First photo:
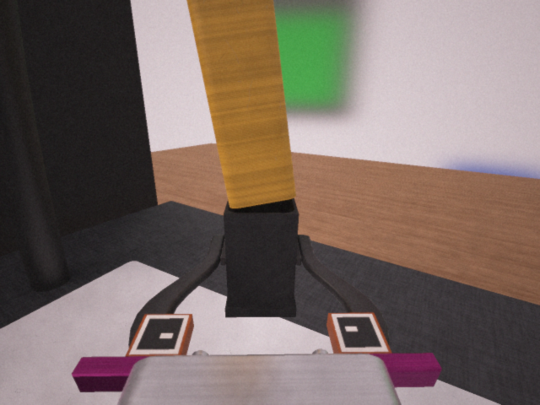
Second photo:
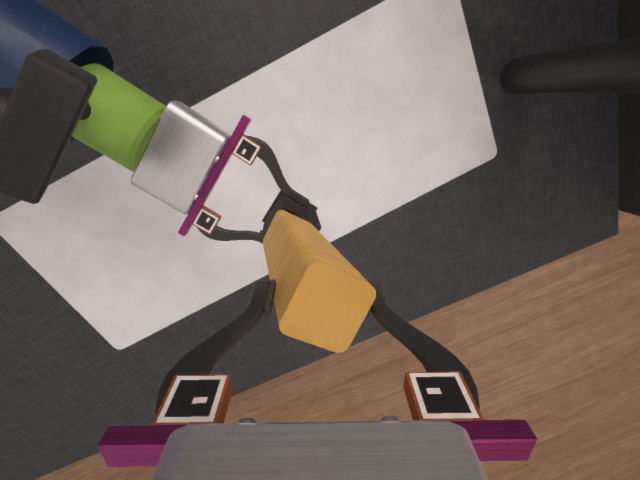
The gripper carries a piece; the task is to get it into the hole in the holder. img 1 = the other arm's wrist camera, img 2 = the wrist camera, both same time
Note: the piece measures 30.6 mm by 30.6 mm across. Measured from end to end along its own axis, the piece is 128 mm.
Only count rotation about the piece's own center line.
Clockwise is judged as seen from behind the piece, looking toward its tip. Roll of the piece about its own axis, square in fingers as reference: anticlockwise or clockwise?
Clockwise
